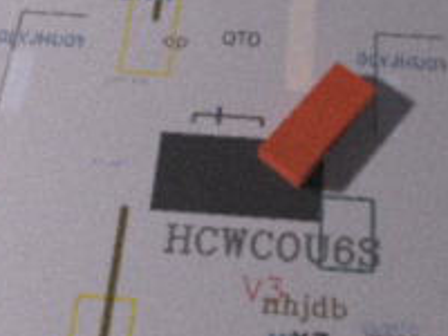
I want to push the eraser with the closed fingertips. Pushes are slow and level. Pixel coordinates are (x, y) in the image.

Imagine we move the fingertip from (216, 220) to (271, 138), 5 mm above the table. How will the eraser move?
It slides, and turns clockwise by about 15° (seen from above).
